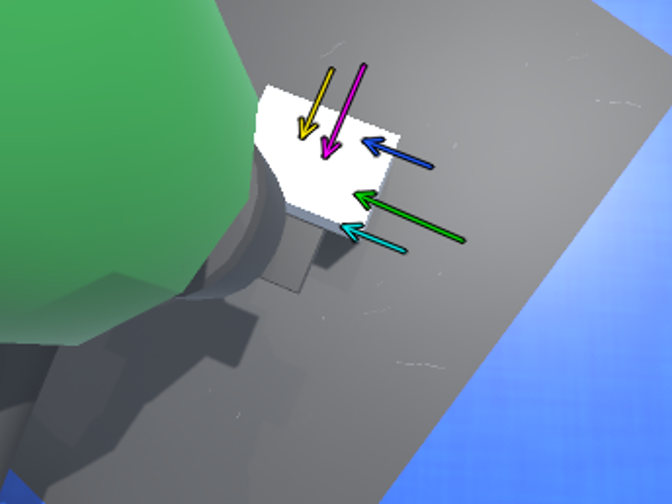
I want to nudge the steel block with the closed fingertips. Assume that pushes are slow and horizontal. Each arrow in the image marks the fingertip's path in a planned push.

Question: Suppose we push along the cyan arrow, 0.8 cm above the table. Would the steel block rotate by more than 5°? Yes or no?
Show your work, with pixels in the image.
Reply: The push goes from [404, 251] to [343, 226].
In the image, it goes mostly left.
The center of mass is at [316, 168]. Projected to the push's height, it's at [318, 175].
The push's line passes below the center of mass.
Pushing left, below the center of mass, turns it clockwise.
Answer: Yes
